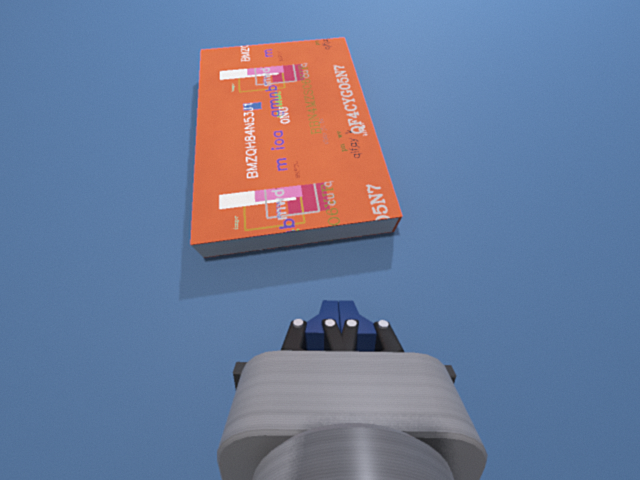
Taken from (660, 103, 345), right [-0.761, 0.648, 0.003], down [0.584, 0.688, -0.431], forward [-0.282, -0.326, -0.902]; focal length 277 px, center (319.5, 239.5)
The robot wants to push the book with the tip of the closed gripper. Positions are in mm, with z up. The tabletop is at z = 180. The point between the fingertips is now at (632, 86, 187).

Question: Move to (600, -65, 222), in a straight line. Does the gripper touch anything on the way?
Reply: Yes
